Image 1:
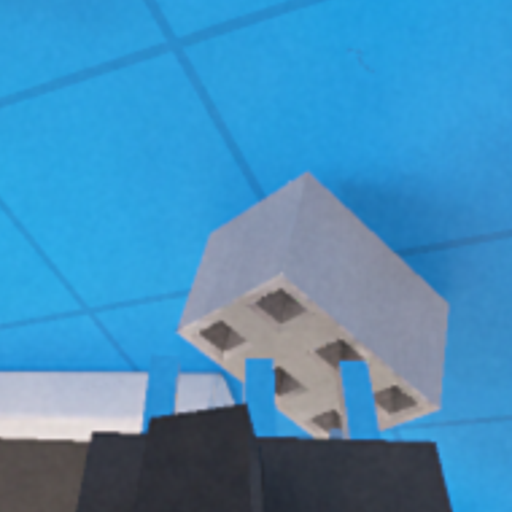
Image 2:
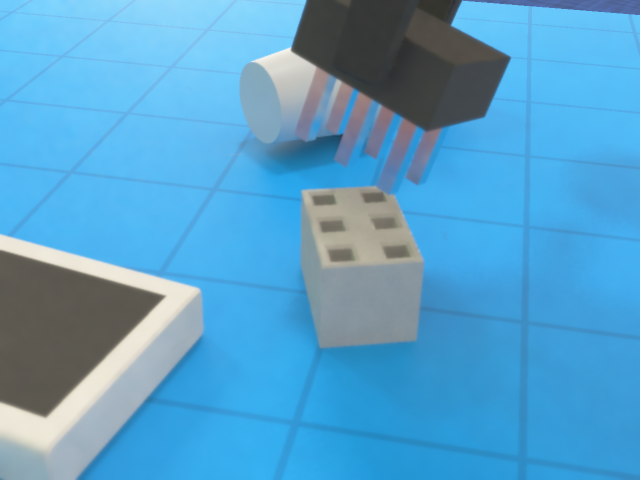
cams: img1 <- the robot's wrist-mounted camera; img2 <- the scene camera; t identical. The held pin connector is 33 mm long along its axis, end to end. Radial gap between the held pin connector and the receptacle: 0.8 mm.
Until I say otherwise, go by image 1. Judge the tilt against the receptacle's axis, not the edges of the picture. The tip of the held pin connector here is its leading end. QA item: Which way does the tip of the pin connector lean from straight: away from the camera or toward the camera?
The tip leans 13° away from the camera.
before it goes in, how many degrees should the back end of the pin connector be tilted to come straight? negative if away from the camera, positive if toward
-13°
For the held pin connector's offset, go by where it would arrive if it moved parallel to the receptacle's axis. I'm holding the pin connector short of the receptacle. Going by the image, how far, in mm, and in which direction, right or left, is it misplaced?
6 mm, left
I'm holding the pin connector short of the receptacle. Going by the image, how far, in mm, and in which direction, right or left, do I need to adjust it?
6 mm, right
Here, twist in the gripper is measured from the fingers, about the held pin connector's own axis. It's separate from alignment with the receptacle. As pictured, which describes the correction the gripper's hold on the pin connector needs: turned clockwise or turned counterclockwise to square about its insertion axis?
It needs to be turned counterclockwise.
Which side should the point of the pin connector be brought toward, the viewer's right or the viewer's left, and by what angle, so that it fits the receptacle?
The viewer's right, 11°
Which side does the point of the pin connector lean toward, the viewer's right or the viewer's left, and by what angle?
The viewer's left, 11°
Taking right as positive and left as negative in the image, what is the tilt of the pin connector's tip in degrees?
-11°
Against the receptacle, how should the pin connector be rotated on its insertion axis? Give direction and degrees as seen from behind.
Clockwise 43°
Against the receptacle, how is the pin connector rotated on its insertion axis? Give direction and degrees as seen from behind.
Anticlockwise 43°
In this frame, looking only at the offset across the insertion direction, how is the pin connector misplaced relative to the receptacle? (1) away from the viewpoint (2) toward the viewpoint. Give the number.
2
